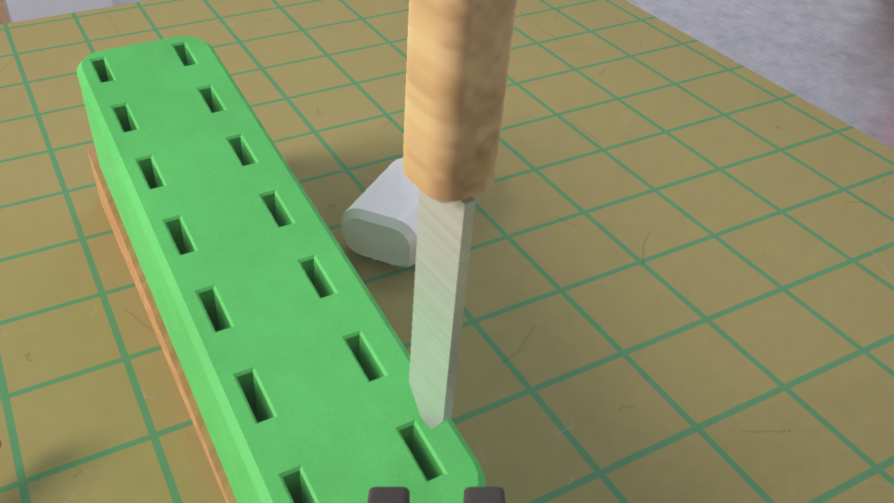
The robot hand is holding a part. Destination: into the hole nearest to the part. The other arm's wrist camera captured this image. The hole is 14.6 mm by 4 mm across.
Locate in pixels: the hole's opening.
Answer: (420, 450)

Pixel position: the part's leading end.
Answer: (428, 421)

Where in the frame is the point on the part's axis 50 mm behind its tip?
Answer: (441, 253)

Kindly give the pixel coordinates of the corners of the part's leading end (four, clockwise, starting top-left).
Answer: (420, 416), (424, 414), (435, 427), (431, 429)

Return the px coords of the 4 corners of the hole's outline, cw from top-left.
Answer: (398, 429), (414, 422), (444, 472), (428, 479)

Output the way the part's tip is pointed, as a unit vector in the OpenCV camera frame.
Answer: [-0.07, 0.75, 0.66]

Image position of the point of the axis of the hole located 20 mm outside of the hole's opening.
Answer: (426, 395)

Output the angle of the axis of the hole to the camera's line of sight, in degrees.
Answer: 34 deg

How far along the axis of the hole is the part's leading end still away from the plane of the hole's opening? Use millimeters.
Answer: 6 mm

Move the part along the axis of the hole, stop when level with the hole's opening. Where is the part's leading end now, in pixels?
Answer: (426, 437)

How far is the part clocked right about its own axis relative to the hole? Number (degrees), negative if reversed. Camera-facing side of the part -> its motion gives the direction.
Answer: 7

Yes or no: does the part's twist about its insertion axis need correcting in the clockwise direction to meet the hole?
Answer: Yes

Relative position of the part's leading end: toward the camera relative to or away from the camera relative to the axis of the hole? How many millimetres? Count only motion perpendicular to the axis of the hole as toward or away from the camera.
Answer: away, 3 mm

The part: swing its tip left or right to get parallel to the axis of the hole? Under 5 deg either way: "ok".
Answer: ok

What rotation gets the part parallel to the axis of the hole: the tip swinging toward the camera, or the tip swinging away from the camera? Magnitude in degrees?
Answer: away, 2 deg
